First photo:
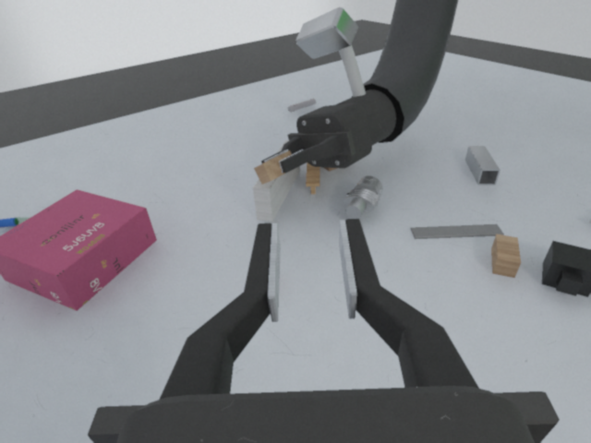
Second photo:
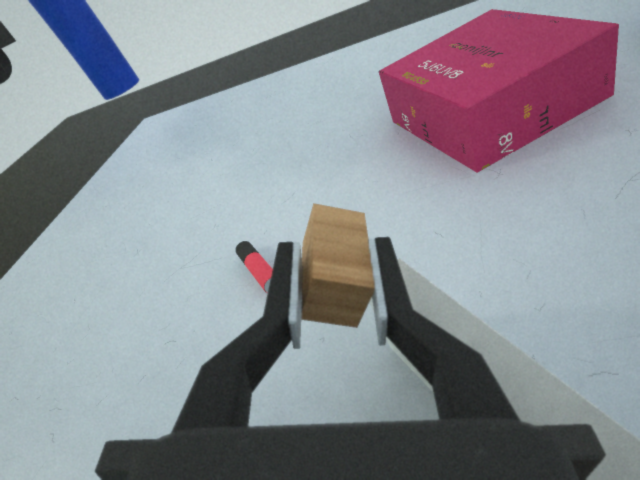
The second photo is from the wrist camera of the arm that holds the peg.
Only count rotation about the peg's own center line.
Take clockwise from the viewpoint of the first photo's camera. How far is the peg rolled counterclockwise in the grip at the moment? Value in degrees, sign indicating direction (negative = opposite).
17
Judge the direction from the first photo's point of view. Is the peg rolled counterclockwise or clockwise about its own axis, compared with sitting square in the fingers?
Counterclockwise
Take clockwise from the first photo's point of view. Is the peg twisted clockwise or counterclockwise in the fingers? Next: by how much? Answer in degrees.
17° counterclockwise
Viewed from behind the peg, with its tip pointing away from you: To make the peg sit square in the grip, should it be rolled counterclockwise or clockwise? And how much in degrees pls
17° counterclockwise
